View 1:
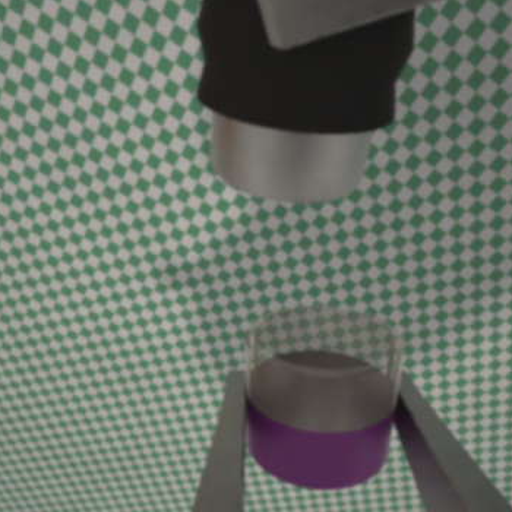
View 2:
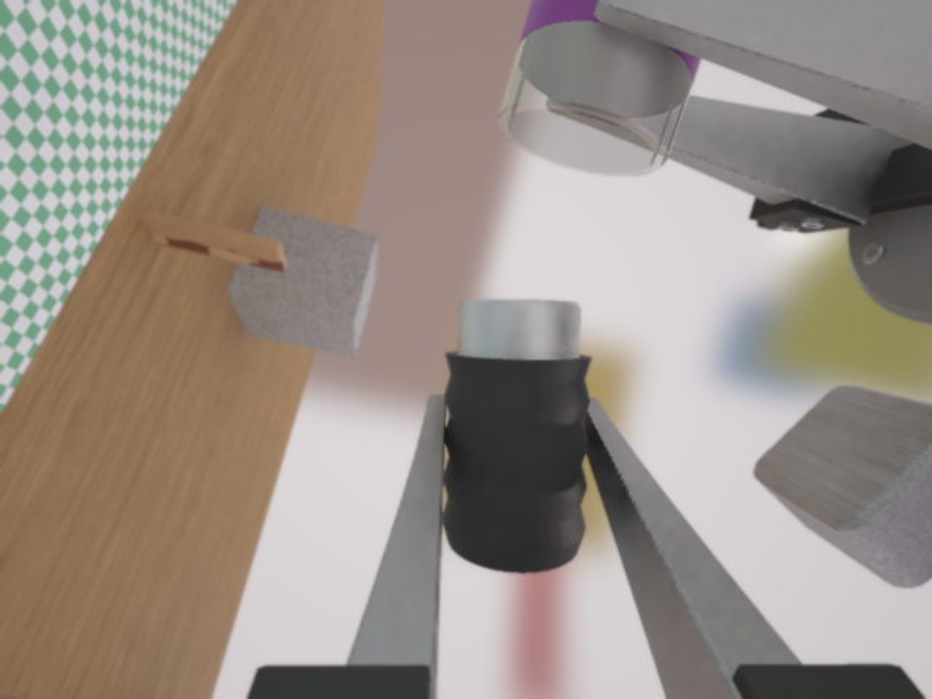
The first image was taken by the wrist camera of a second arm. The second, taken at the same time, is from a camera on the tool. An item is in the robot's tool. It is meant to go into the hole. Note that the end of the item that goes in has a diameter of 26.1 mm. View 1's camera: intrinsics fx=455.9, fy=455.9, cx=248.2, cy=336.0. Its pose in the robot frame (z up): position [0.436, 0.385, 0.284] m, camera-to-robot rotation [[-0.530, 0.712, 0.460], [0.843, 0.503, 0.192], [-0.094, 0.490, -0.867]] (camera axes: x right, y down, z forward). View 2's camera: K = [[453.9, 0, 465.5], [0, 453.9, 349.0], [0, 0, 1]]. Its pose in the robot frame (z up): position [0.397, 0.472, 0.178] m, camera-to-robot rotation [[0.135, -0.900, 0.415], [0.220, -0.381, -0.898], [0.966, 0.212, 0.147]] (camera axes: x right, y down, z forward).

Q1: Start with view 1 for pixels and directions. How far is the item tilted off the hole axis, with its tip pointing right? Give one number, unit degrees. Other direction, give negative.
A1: -7

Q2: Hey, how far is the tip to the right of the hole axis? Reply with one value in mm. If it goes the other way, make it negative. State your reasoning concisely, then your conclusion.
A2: Tip at [285, 171], hole at [323, 334]
Gap along the axis ≈ 31.1 mm
Pushed straight in, it lands at [281, 332]
Its miss has a component of 41.9 px left
Scale that way ≈ 4.97 px/mm
Offset = 41.9 / 4.97 = 8.4 mm
=> -8.4

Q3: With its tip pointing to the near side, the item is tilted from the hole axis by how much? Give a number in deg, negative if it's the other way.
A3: -14

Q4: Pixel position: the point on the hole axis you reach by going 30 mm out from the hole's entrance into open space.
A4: [334, 177]

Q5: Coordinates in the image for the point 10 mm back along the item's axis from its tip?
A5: [294, 109]

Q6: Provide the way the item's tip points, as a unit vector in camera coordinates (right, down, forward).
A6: [-0.08, 0.75, 0.66]

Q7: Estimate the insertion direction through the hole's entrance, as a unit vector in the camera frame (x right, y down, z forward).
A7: [0.01, 0.89, 0.45]

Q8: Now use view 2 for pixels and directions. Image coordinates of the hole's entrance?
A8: [579, 145]

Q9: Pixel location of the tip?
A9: [518, 302]

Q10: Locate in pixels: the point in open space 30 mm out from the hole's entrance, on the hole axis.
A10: [530, 300]

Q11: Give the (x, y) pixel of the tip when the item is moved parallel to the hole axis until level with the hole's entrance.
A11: [563, 156]

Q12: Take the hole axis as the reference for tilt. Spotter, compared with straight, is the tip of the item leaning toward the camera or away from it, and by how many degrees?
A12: Away from the camera, 3°

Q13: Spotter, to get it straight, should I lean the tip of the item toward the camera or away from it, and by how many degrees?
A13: Toward the camera, 3°
